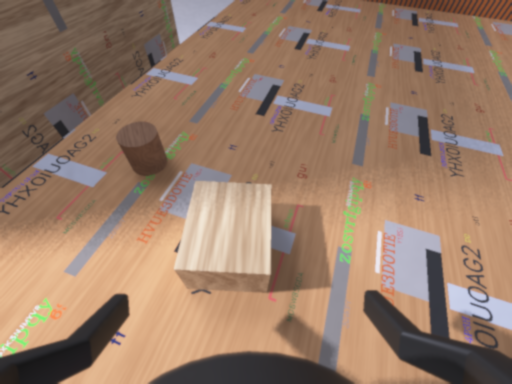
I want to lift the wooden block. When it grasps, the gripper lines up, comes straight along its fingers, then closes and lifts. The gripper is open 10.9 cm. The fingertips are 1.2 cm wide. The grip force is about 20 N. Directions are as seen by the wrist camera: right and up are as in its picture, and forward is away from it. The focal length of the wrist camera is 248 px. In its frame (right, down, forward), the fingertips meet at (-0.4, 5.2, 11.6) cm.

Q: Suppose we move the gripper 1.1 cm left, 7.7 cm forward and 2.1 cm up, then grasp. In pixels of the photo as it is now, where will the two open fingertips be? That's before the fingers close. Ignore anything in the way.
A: (166, 233) and (307, 232)

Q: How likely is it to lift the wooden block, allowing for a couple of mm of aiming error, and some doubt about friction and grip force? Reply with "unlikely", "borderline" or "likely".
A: likely

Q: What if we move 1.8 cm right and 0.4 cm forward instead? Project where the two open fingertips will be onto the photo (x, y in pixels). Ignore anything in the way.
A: (170, 301) and (395, 297)

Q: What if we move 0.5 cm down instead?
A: (129, 317) and (363, 313)

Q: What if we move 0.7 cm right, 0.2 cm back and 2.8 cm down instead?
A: (143, 369) and (381, 364)

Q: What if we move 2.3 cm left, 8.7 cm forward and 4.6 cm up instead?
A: (155, 199) and (289, 199)

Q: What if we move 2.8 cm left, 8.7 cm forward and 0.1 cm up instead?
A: (149, 255) and (284, 254)

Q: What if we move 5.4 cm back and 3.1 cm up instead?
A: (14, 281) and (456, 275)
